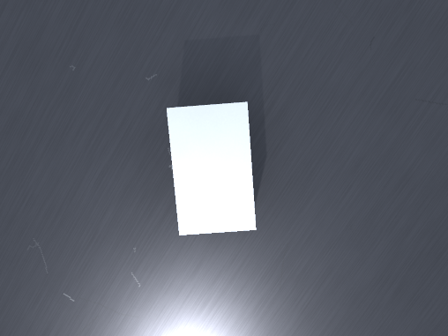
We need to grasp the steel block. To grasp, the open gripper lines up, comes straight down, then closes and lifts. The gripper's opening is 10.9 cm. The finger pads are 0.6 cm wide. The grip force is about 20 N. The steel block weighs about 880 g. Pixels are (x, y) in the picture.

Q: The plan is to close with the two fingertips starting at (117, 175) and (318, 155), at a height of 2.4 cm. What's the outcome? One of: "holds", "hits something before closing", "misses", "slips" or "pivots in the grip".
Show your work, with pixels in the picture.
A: Way in: clear.
The fingers overlap it by 2.1 cm from their tips.
Width at the pads: 3.9 cm
Once gripped, the pads press on it head-on.
Weight: about 880 g
Center of mass: (214, 165), 0.2 cm horizontally from the middle of where it's gripped
The pads can hold that.
Answer: holds
